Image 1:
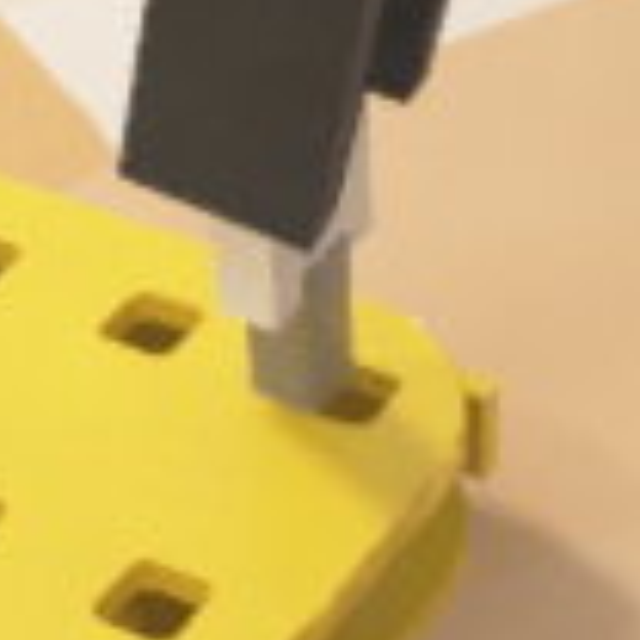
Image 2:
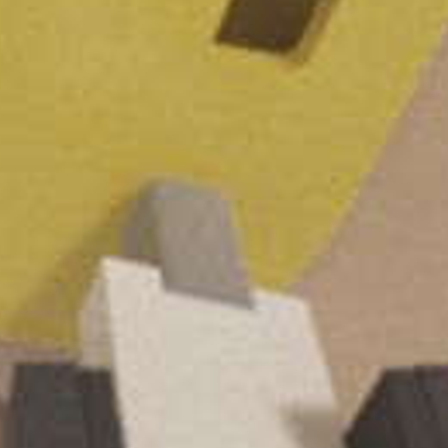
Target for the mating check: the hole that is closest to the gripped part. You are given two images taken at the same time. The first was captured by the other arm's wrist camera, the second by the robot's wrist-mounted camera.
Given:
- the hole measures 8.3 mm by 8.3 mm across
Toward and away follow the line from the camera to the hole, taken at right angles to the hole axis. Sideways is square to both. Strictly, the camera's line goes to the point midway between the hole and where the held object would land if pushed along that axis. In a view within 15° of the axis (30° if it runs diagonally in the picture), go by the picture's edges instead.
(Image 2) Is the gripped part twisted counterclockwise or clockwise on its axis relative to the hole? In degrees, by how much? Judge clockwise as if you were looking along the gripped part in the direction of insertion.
1° clockwise

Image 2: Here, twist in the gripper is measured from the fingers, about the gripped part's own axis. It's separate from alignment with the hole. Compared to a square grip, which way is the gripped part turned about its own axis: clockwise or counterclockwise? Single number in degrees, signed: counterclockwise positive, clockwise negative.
-11

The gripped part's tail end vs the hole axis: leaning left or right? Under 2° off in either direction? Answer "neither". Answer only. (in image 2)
Left

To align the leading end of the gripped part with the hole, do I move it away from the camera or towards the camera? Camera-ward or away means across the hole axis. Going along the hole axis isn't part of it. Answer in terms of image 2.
Away

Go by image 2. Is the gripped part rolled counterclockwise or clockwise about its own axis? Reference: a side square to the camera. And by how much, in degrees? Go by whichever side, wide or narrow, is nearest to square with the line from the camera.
31° clockwise

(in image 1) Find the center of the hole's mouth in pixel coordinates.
(347, 391)

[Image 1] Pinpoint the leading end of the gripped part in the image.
(302, 379)

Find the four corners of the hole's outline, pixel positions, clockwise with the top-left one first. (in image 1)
(331, 353), (409, 380), (363, 430), (284, 403)

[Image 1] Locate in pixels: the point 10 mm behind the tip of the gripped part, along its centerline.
(297, 294)

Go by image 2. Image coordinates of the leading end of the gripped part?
(172, 218)

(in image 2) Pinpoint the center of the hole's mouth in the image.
(175, 248)

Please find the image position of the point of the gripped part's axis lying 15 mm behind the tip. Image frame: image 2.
(193, 324)

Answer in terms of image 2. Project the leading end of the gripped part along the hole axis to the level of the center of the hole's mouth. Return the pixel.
(169, 210)

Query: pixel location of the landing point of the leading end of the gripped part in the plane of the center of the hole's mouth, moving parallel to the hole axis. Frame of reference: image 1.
(302, 391)
